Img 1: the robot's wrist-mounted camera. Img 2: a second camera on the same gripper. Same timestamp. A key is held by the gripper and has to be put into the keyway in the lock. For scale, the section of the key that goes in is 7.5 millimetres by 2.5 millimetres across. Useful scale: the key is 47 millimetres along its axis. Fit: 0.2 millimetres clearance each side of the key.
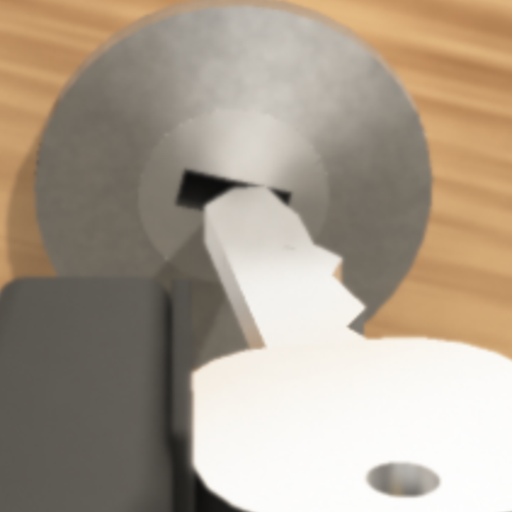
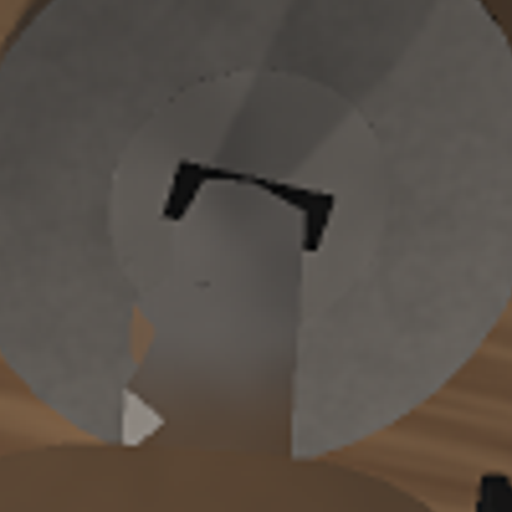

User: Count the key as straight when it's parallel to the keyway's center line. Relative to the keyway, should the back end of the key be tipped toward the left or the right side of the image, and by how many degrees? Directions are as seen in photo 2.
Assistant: Toward the right side, 9.5 degrees
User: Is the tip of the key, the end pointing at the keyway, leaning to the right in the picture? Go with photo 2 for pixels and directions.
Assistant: Yes
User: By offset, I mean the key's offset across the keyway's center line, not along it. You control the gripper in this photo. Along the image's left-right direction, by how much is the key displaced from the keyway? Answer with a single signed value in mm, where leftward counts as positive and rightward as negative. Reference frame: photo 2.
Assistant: +1.0 mm
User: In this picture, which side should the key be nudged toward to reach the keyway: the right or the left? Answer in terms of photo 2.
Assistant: It should be nudged toward the right.
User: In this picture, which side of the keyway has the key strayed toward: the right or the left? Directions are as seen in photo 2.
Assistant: It has strayed toward the left.
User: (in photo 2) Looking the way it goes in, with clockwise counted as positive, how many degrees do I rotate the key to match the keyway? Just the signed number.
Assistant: +13.4
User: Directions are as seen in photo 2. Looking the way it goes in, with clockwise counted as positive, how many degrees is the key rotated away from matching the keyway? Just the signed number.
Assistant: -13.4
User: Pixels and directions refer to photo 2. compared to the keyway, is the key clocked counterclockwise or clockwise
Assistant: counterclockwise
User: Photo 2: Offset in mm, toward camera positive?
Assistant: 0.6 mm
